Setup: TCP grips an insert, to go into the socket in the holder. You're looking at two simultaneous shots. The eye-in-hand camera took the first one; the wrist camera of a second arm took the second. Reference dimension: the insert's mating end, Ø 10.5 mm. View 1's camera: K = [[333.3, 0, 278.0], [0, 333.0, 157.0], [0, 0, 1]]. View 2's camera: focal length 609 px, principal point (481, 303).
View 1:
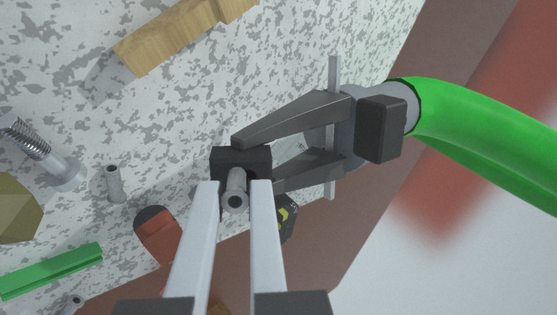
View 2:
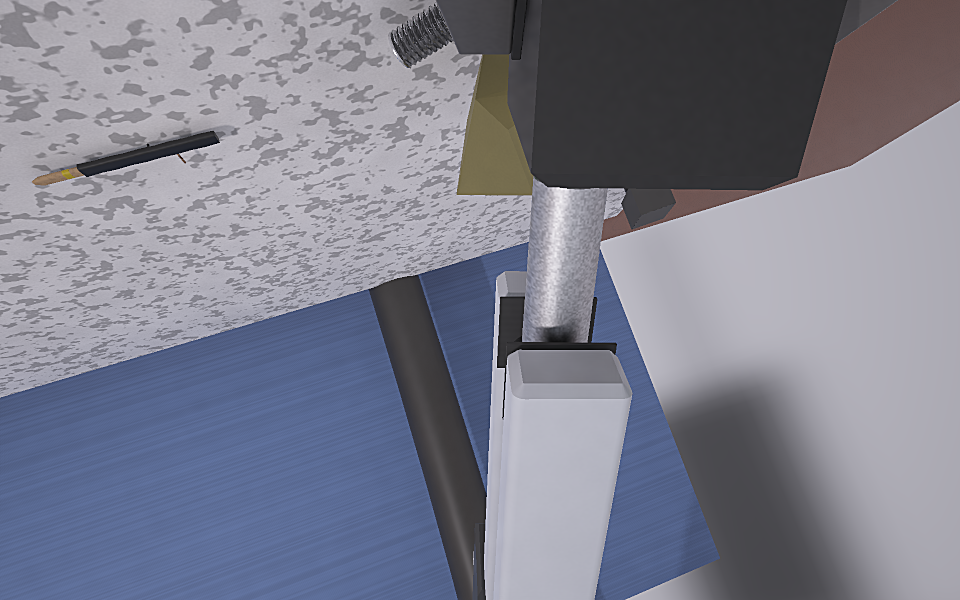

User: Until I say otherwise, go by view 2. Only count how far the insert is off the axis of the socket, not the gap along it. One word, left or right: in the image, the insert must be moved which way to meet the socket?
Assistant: right

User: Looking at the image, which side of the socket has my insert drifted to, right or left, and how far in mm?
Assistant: Left, 6 mm

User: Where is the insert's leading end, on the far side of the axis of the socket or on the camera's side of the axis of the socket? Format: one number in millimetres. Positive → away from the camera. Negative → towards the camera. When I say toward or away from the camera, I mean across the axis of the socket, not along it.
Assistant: +5

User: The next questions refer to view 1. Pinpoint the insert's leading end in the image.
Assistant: (237, 175)

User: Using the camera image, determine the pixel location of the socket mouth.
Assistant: (247, 178)

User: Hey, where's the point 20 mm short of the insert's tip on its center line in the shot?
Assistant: (235, 191)

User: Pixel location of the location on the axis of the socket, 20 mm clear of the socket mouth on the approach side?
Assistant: (247, 194)

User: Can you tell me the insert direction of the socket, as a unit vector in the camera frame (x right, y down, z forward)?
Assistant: [-0.09, -0.37, 0.92]

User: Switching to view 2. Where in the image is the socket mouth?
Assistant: (616, 157)

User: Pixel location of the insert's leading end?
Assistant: (571, 177)

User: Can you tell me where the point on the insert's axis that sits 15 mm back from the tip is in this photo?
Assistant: (561, 273)

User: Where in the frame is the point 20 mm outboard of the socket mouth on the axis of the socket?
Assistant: (598, 295)

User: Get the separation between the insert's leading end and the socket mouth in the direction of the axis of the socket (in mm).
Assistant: 5

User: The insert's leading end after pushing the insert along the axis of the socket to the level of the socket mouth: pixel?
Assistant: (574, 144)

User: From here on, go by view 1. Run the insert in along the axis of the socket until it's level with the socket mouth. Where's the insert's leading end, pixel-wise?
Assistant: (237, 171)
